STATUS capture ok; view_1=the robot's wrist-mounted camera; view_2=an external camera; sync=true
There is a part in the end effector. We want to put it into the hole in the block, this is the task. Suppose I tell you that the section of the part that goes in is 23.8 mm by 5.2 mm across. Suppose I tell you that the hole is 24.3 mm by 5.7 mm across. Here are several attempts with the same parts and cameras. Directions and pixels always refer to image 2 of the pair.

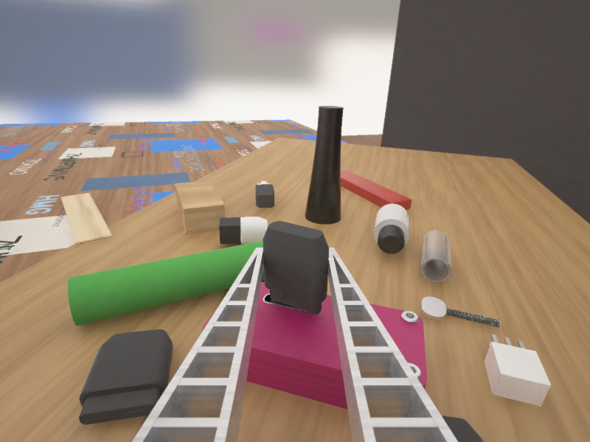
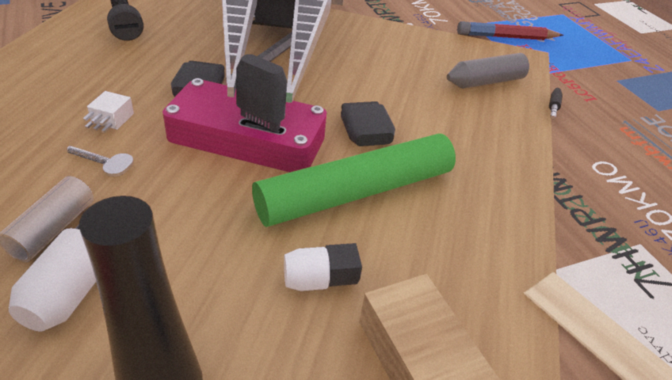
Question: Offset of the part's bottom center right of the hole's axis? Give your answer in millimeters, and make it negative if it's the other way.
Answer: -1
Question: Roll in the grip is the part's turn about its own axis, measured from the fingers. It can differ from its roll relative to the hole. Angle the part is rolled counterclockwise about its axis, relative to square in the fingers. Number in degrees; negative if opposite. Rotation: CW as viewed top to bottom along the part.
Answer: -30
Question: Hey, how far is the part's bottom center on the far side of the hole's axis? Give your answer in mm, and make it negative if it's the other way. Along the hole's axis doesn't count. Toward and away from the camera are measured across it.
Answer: +2
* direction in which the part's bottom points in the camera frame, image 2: [-0.12, 0.73, 0.68]
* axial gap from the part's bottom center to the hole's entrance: 2 mm

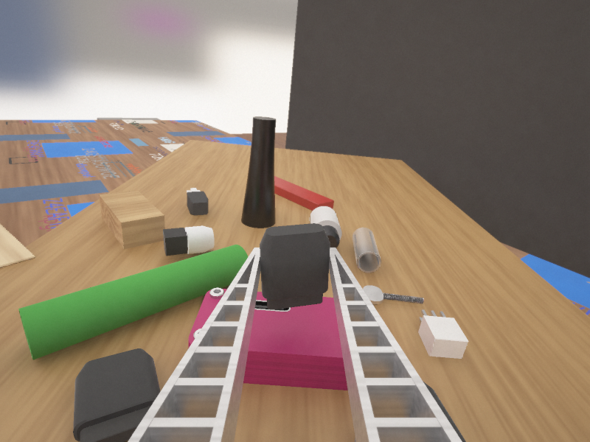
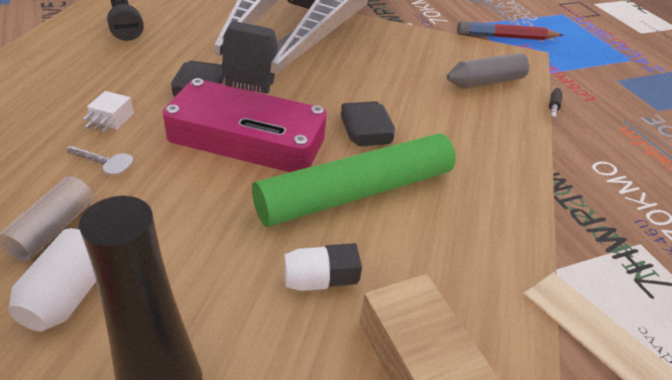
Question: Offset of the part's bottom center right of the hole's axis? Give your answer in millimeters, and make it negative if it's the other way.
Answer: -8
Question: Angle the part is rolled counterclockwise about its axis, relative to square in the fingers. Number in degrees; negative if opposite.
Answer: +12
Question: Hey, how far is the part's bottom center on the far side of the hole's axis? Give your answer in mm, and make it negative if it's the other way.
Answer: +18
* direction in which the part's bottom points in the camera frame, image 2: [-0.18, 0.71, 0.68]
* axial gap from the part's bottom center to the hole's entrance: 13 mm

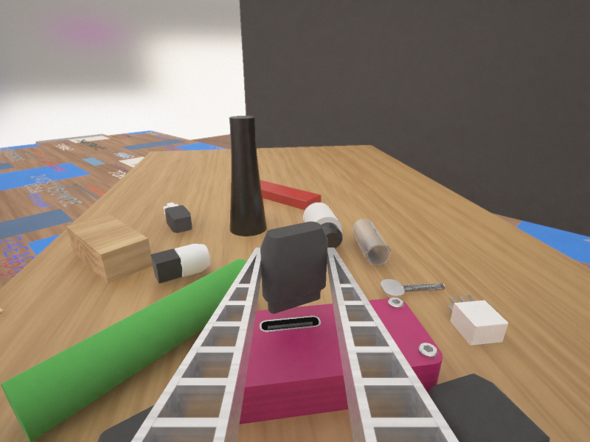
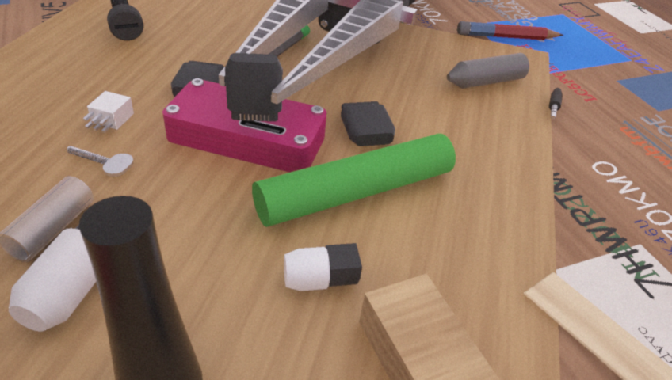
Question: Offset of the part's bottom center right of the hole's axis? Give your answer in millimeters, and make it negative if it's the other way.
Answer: -4
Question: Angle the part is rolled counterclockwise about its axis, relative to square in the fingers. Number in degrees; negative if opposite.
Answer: +27
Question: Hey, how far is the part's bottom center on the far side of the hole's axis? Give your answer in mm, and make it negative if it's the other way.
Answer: -3
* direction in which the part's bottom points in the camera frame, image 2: [-0.08, 0.73, 0.67]
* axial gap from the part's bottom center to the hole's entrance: 7 mm

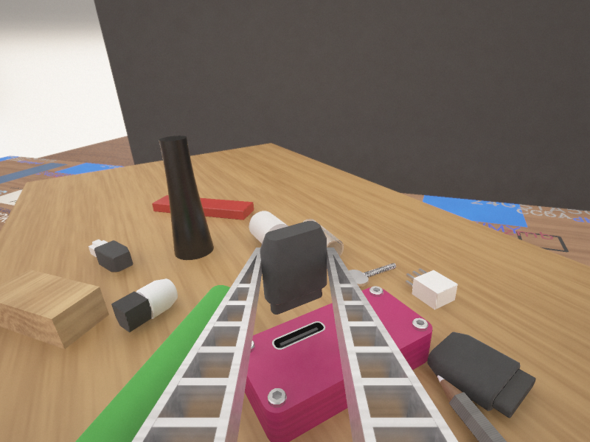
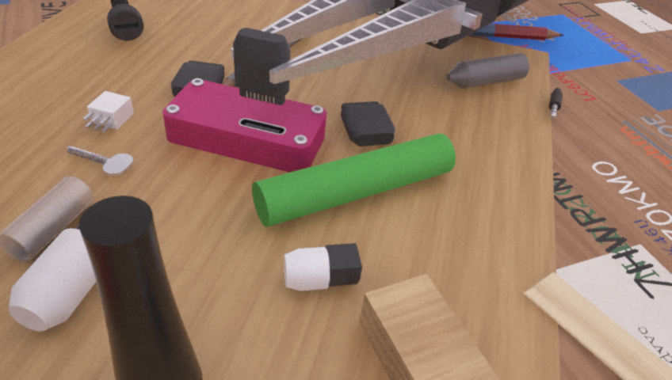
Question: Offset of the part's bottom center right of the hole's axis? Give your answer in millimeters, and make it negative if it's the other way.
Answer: 0
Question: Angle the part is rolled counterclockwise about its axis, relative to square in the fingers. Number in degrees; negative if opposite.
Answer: +29
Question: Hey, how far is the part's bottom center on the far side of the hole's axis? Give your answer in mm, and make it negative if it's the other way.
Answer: 0
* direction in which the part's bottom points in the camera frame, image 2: [-0.08, 0.74, 0.67]
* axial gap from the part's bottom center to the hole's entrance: 18 mm

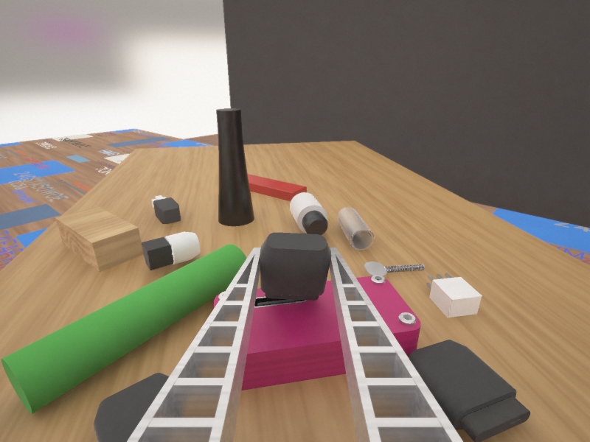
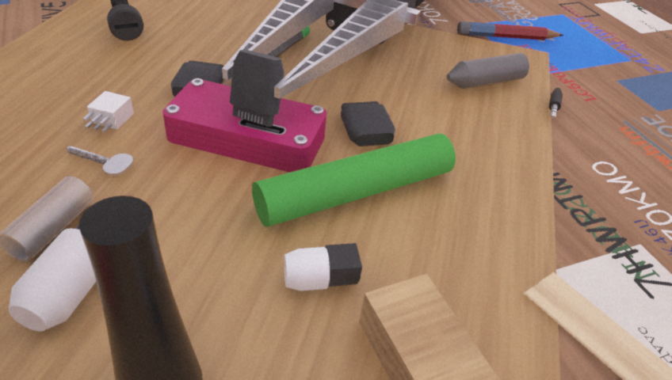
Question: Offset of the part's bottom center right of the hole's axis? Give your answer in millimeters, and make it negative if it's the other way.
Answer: -5
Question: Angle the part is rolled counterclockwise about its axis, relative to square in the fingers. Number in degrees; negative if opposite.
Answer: -1
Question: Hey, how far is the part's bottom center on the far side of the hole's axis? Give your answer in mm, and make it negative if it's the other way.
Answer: +2
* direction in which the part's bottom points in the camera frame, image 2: [-0.17, 0.91, 0.39]
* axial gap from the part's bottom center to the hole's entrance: 2 mm

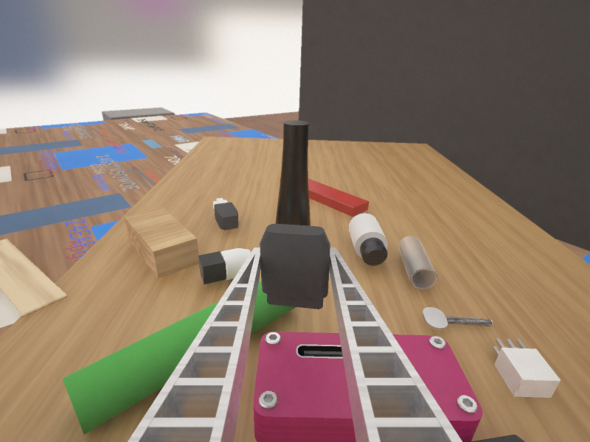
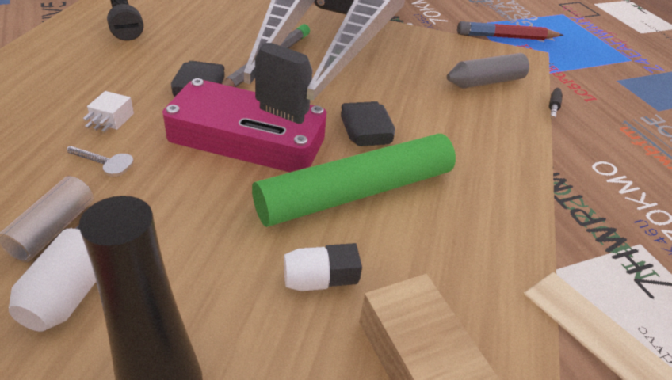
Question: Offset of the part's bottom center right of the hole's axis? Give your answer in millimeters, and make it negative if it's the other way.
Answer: +10
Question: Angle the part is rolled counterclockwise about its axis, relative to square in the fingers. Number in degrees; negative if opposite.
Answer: -9
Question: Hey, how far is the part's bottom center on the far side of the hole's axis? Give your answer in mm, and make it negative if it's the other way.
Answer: -14
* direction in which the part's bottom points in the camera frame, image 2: [-0.10, 0.69, 0.72]
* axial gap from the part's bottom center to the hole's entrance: 18 mm
